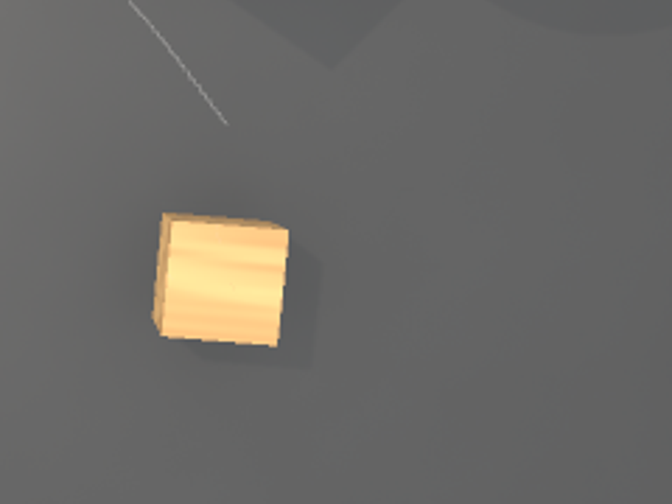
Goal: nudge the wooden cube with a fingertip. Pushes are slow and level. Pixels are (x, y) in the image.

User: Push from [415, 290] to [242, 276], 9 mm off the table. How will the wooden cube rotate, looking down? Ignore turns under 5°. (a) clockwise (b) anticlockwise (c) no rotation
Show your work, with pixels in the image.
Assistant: In the image, it goes mostly left.
The center of mass is at [217, 276].
The push's line passes through the center of mass.
Pushing left, through the center of mass, slides it with almost no turn.
Answer: c
